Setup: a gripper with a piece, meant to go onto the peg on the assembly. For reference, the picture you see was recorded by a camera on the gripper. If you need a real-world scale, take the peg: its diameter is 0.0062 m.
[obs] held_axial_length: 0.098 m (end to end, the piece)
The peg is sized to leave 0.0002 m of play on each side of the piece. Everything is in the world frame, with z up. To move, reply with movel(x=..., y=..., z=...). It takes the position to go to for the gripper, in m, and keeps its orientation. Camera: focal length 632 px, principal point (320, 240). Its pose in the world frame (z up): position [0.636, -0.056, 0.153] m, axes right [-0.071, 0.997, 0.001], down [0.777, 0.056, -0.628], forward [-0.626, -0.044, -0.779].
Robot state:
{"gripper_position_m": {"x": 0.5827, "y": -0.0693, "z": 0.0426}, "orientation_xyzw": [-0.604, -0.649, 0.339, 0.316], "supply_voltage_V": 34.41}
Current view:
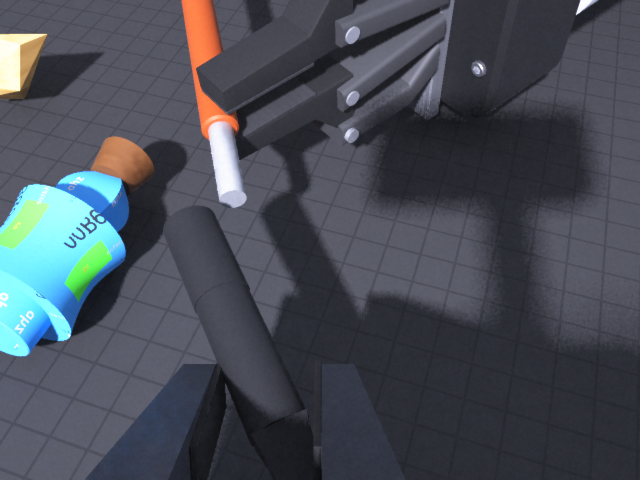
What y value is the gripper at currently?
-0.0693
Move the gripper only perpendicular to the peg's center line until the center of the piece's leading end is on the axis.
movel(x=0.5796, y=-0.0596, z=0.0388)
